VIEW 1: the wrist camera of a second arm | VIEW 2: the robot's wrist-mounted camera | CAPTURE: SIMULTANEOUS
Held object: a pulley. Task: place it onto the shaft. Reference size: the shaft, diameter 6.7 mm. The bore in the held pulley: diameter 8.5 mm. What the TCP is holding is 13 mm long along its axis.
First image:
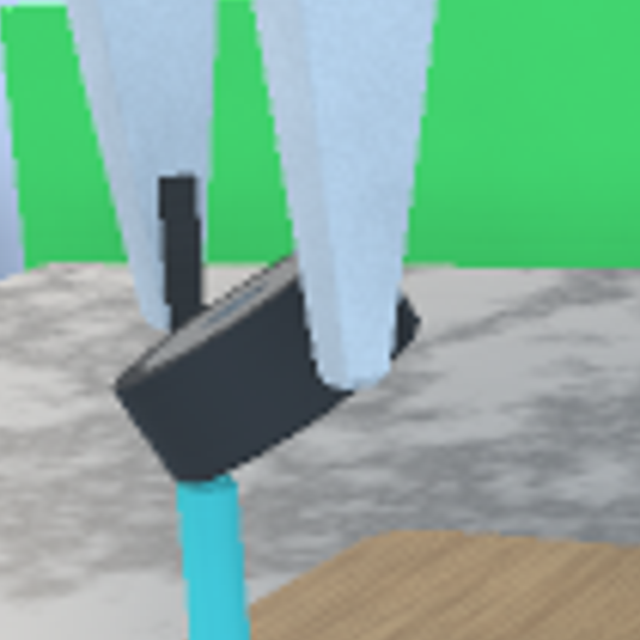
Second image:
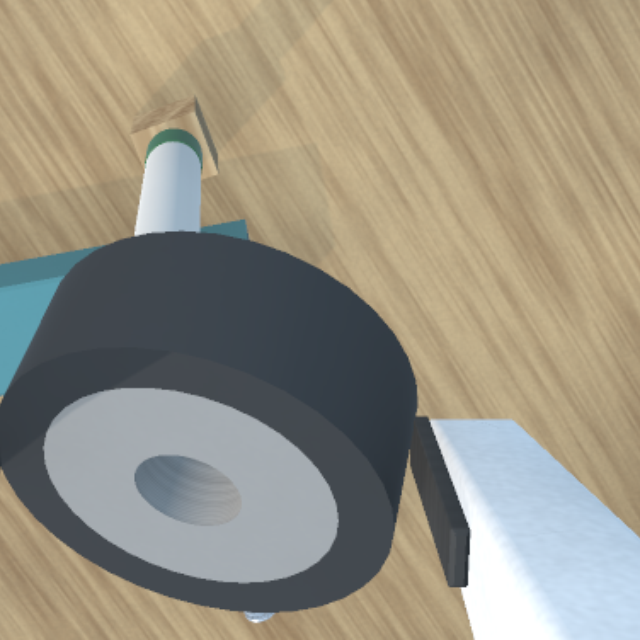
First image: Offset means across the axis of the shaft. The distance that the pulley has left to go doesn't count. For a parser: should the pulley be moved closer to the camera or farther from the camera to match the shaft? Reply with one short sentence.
It should be moved farther from the camera.
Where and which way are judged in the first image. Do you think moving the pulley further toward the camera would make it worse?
Yes
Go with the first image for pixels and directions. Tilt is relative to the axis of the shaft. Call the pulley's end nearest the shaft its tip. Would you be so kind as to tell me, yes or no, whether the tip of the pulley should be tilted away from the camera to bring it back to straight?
Yes
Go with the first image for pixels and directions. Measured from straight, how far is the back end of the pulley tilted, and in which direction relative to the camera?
4°, away from the camera
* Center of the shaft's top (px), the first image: (205, 475)
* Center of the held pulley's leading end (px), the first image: (300, 405)
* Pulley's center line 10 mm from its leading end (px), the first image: (248, 327)
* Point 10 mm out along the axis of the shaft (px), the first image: (198, 385)
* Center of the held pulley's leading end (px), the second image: (229, 365)
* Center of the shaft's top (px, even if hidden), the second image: (151, 417)
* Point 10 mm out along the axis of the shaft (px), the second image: (146, 473)
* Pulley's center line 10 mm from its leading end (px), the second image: (197, 461)
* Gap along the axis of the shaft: 7.5 mm
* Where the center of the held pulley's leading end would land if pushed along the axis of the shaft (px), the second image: (228, 329)
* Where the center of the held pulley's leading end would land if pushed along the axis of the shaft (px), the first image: (304, 472)
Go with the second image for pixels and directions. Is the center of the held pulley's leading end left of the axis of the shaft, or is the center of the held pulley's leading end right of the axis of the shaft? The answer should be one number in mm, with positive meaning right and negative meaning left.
6.7
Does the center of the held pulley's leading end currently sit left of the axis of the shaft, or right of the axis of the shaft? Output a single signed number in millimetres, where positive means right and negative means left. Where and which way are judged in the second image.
6.7
